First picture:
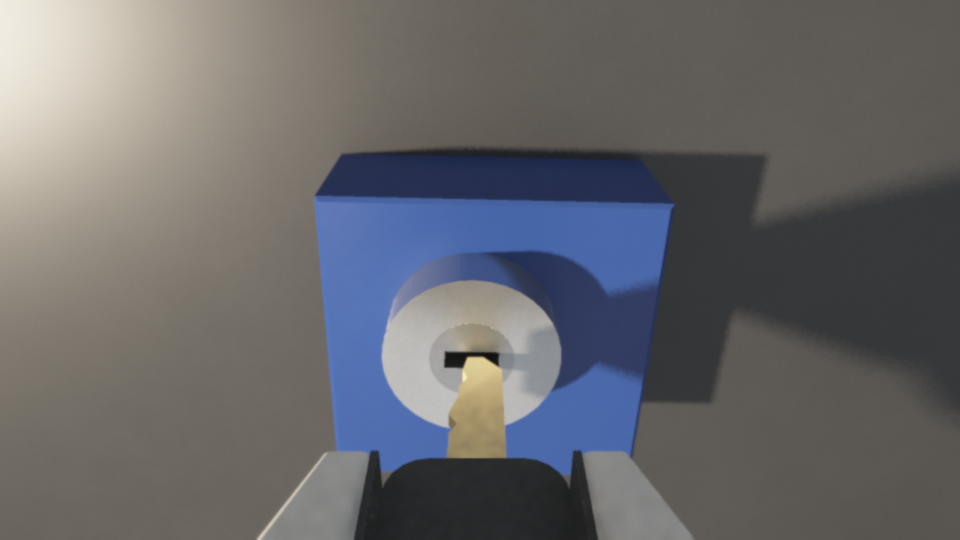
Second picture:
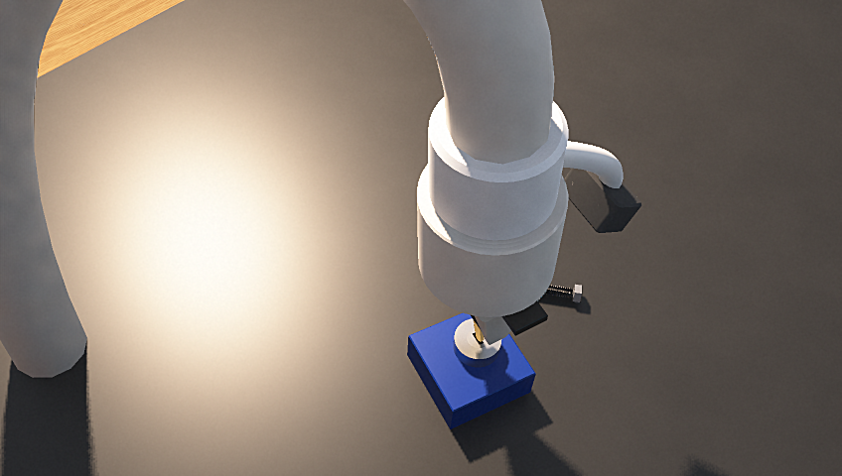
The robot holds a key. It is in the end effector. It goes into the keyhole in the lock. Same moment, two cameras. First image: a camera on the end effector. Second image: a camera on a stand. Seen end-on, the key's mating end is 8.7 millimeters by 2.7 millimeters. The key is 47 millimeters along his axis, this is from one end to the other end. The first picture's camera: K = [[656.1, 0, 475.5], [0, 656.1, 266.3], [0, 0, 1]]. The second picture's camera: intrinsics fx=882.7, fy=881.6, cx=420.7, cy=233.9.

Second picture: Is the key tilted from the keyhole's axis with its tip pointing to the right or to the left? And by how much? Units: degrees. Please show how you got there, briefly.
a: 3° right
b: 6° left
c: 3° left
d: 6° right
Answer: Tip at [478, 337]
10 mm back along its center line: [478, 330]
If it were straight, that would be at [480, 329]
The difference has a component of 1.6 px to the left
At about 1.57 px/mm, that's 1.6 / 1.57 = 1.0 mm
Its rear end leans asin(1.0 / 10) = 6° that way, so its tip points to the right
Final answer: d
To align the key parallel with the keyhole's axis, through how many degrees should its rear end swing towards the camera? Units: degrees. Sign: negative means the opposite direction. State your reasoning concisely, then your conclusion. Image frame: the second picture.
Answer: If it were straight, the key would be seen about 32° from end-on
It's seen about 27° from end-on
Its rear end leans 32 - 27 = 5° nearer to the camera, so its tip points further from the camera
Final answer: -5
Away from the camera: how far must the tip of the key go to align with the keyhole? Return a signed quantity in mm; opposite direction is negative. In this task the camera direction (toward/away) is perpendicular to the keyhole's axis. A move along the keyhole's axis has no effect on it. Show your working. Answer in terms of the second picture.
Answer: The second picture: tip at [478, 337], keyhole at [477, 338]
The first picture: tip at [475, 363], keyhole at [471, 360]
Let g be the gap along the axis, d the offset away from the second picture's camera, and s the offset to the right in the second picture
s ≈ 0.6 mm
In the second picture it looks 0.4 mm out along the axis: 0.52 g + 0.85 d = 0.4
In the first picture it looks 0.6 mm out along the axis: 0.56 g - 0.53 d - 0.64 s = 0.6
Solving: g = 1.4 mm, d = -0.4 mm
Final answer: +0.4
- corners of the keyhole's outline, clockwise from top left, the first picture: [444, 351], [499, 352], [498, 368], [444, 367]
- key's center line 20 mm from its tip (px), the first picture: [475, 456]
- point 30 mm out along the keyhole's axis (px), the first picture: [470, 489]
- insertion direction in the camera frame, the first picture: [0.00, -0.44, 0.90]
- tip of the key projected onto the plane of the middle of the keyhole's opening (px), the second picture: [478, 339]
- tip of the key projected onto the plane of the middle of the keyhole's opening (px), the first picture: [475, 359]
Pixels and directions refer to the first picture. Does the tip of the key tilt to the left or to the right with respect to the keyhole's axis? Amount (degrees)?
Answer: 0°
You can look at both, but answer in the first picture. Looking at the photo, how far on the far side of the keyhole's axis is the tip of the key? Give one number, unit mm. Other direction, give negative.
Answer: -0.2
